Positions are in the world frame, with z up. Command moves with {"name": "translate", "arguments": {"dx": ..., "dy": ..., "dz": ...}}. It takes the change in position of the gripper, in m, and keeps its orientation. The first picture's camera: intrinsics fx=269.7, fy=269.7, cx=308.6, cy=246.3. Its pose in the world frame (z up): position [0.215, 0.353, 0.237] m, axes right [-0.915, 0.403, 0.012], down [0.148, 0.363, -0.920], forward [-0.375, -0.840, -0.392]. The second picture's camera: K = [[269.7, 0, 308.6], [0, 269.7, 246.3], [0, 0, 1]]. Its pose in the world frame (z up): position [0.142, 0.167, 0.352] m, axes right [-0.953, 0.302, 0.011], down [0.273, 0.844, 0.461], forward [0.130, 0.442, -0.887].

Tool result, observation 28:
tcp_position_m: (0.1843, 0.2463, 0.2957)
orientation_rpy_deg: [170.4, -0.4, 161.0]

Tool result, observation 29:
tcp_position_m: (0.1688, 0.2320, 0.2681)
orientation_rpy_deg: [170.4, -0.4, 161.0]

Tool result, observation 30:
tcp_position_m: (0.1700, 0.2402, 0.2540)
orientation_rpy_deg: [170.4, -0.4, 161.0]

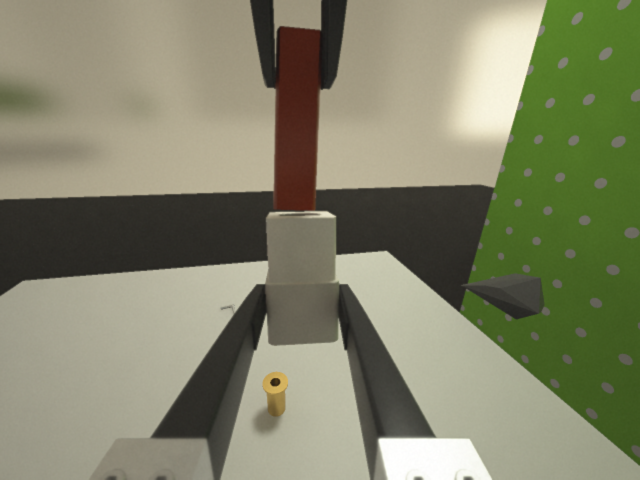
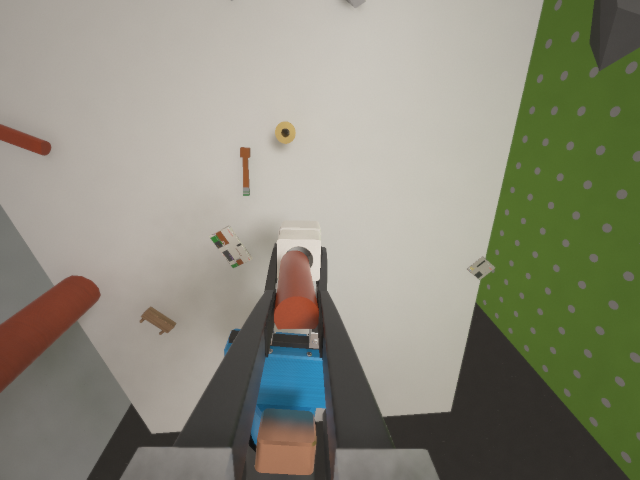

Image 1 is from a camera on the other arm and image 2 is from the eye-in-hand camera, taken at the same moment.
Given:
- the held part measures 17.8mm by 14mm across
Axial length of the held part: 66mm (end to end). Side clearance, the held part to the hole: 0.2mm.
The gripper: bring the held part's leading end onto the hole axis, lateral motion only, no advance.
{"name": "translate", "arguments": {"dx": -0.0028, "dy": -0.0007, "dz": -0.0003}}
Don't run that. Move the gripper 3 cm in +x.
{"name": "translate", "arguments": {"dx": 0.0300, "dy": 0.0000, "dz": 0.0000}}
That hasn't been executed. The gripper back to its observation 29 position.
{"name": "translate", "arguments": {"dx": -0.0012, "dy": -0.0082, "dz": 0.0141}}
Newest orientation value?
[170.4, -0.4, 161.0]
